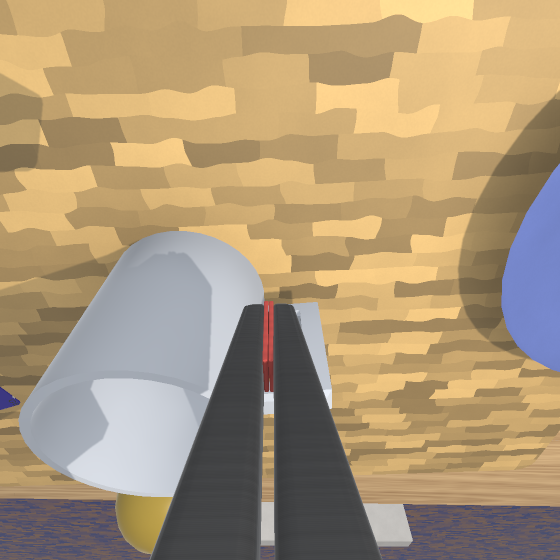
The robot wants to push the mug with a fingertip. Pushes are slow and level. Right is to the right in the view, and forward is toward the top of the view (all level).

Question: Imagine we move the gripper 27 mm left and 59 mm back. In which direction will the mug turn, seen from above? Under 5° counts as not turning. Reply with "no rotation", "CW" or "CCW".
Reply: CW

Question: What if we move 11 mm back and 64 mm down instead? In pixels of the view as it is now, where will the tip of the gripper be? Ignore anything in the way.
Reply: (270, 239)

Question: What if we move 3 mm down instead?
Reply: (269, 309)
